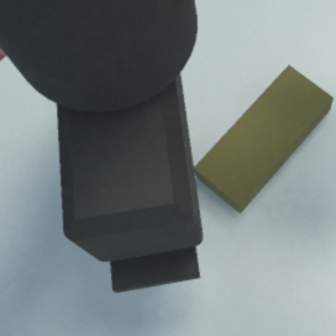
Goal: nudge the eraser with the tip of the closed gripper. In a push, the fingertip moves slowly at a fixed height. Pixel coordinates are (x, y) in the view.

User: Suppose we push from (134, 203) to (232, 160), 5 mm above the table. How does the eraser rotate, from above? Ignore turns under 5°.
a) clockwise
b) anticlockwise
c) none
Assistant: c
